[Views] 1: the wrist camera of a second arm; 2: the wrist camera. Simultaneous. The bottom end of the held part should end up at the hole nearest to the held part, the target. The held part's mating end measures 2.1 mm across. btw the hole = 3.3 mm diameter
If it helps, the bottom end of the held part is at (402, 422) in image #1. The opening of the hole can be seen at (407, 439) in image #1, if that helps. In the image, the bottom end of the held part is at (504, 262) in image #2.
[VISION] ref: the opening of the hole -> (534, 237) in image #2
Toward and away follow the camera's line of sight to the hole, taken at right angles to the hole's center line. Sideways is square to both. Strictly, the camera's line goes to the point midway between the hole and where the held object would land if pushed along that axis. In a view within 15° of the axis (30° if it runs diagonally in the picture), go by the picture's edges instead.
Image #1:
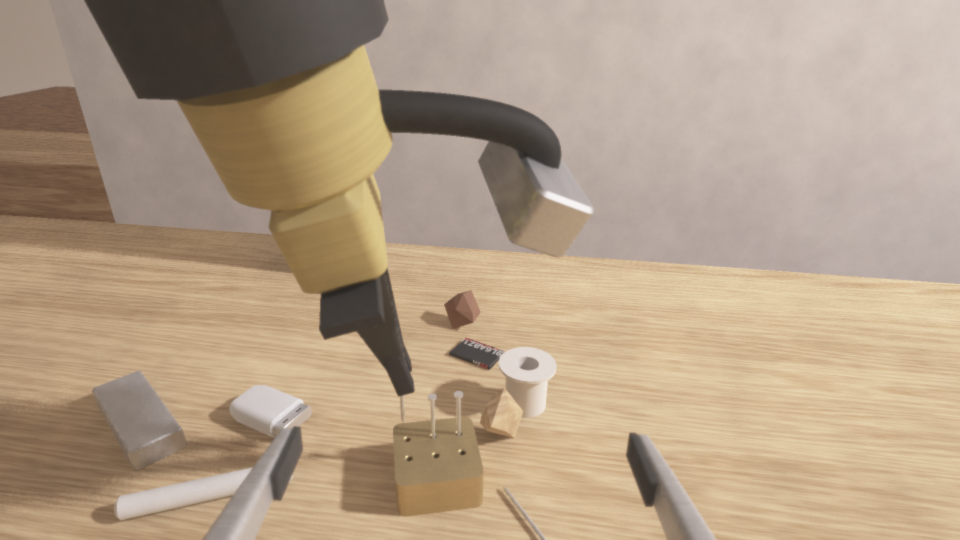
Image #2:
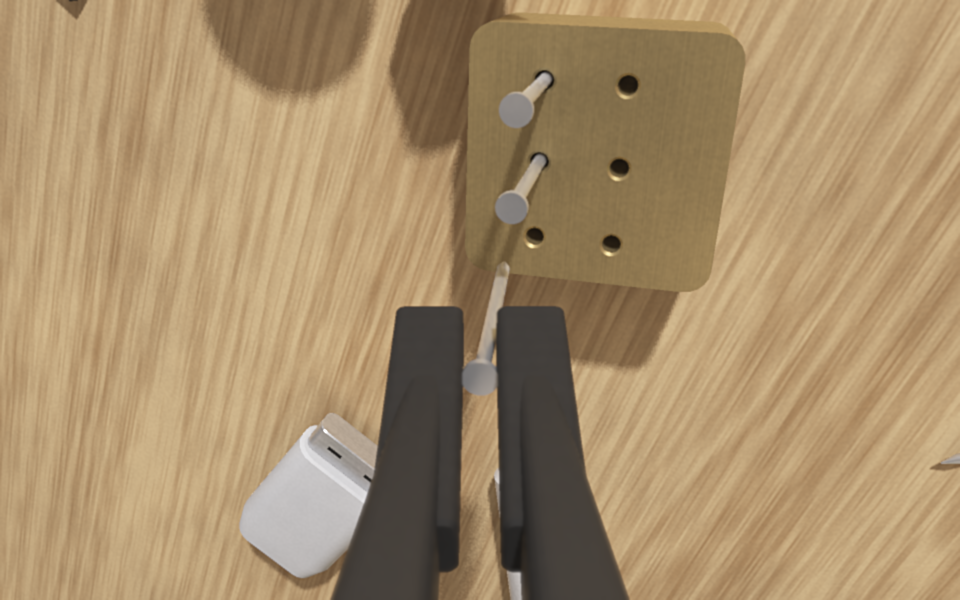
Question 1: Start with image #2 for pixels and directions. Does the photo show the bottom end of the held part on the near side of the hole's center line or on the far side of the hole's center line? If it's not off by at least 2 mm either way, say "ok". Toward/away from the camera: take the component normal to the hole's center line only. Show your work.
Image #2: tip at (504, 262), hole at (534, 237)
Image #1: tip at (402, 422), hole at (407, 439)
Let g be the gap along the axis, d the offset away from image #2's camera, and s the offset to the right in image #2
s ≈ -2.7 mm
In image #2 it looks 5.9 mm out along the axis: 0.36 g + 0.93 d + 0.03 s = 5.9
In image #1 it looks 8.7 mm out along the axis: 0.73 g + 0.24 d - 0.64 s = 8.7
Solving: g = 8.5 mm, d = 3.1 mm
So: far side
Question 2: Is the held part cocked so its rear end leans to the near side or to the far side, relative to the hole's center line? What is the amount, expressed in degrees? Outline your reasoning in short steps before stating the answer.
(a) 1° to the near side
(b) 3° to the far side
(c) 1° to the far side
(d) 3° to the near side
If it were straight, the held part would be seen about 24° from end-on
It's seen about 21° from end-on
Its rear end leans 24 - 21 = 3° to the near side, so its tip points to the far side
So: d
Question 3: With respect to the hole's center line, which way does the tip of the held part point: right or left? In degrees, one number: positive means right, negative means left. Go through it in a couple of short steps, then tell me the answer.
Tip at (504, 262)
30 mm back along its center line: (487, 342)
If it were straight, that would be at (463, 342)
The difference has a component of 22.1 px right
At about 7.51 px/mm, that's 22.1 / 7.51 = 2.9 mm
Its rear end leans asin(2.9 / 30) = 6° that way, so its tip points left
So: -6
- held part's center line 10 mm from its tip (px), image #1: (402, 408)
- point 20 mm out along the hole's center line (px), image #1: (405, 409)
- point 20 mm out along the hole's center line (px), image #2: (514, 280)
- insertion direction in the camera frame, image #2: [0.21, -0.40, 0.89]
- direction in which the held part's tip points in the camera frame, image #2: [0.10, -0.40, 0.91]
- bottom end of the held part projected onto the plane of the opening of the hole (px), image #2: (513, 244)
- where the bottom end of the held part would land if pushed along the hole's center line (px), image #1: (403, 434)
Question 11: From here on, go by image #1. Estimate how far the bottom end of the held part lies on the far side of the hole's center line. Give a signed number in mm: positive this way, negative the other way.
3.6
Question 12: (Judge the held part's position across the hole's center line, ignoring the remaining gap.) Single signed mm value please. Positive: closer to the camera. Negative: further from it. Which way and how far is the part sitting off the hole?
-3.6
